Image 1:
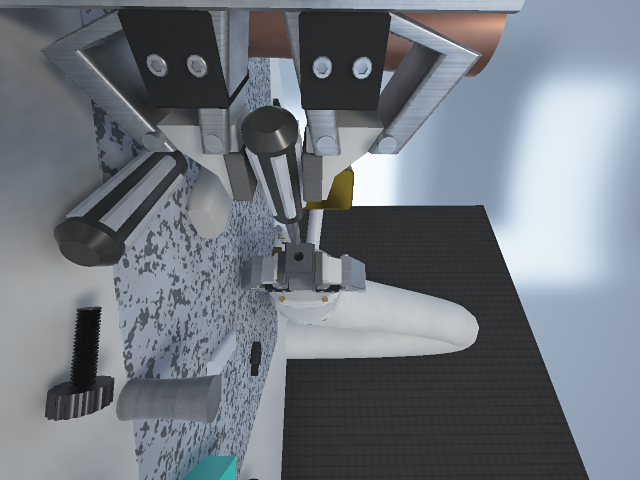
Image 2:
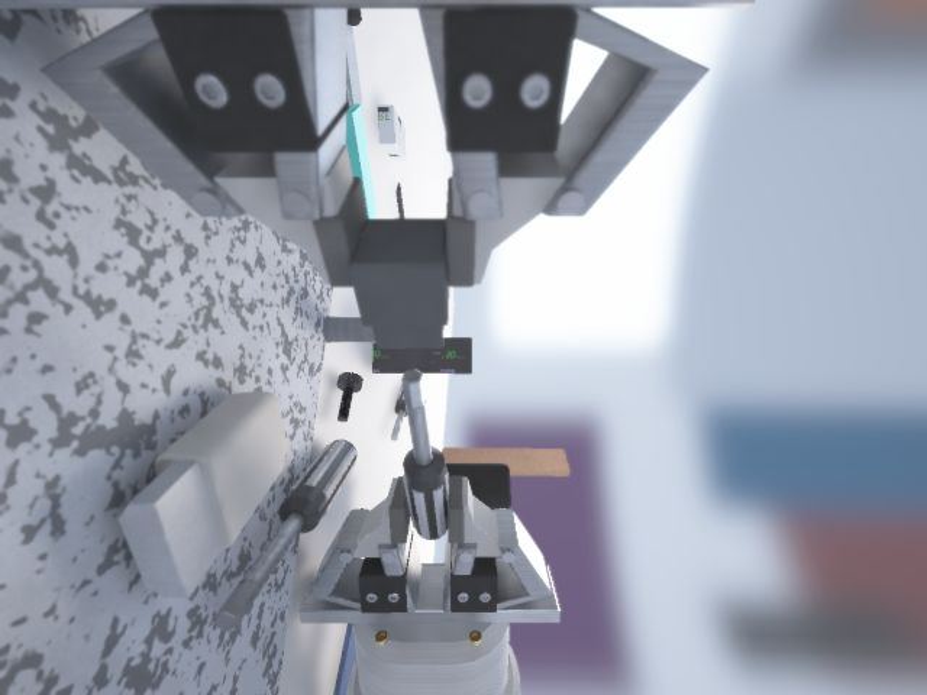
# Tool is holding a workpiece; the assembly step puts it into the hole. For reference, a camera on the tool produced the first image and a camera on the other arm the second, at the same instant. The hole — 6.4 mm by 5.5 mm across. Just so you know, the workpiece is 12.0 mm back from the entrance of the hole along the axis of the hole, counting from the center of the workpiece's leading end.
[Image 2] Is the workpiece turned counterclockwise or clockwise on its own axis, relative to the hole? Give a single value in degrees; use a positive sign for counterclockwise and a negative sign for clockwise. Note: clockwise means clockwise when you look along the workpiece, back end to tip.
+11
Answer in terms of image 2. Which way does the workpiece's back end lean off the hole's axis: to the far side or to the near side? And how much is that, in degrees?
2 deg to the near side
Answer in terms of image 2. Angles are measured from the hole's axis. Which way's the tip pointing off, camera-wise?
Away from the camera.
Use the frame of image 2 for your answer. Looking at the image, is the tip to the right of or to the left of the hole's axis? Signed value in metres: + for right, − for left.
-0.0020
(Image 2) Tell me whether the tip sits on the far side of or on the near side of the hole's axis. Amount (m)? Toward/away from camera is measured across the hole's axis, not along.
0.0054 m to the near side
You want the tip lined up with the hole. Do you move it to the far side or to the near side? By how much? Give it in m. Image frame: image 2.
0.0054 m to the far side
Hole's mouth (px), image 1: (298, 256)
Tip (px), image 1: (295, 240)
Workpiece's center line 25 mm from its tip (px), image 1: (291, 223)
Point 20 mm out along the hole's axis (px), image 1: (296, 247)
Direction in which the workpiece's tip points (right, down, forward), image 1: [0.00, 0.31, 0.95]
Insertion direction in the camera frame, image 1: [-0.01, 0.28, 0.96]
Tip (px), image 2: (412, 375)
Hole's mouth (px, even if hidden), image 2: (413, 326)
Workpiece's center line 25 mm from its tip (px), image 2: (419, 432)
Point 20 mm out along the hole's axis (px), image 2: (420, 379)
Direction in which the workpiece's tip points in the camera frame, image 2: [-0.01, -0.73, -0.68]
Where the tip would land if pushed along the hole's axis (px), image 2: (407, 342)
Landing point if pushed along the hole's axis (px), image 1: (297, 246)
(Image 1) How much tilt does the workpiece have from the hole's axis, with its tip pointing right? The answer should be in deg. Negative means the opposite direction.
0
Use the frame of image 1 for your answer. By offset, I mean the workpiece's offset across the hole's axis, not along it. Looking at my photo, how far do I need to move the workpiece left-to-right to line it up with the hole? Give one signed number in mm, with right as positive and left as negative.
+1.0 mm
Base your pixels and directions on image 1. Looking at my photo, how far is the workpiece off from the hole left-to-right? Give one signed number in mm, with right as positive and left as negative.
-1.0 mm
